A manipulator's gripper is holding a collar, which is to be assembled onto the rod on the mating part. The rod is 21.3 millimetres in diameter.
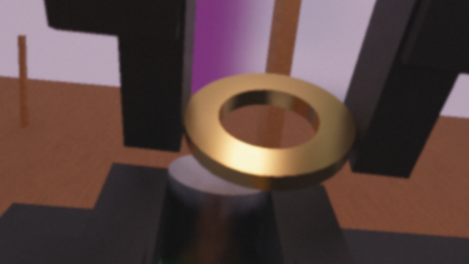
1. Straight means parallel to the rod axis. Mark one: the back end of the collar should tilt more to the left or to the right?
right

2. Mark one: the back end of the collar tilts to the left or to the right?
left

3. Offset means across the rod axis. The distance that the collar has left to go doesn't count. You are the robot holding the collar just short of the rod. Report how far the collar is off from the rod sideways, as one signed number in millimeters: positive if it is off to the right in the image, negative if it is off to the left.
+8.6 mm

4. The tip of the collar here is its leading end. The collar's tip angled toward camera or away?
away

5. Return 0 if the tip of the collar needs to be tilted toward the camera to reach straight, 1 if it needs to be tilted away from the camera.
0

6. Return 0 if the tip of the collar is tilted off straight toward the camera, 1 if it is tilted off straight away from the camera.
1

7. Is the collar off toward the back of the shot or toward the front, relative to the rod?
Toward the back

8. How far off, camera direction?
10.0 mm too far from the camera.
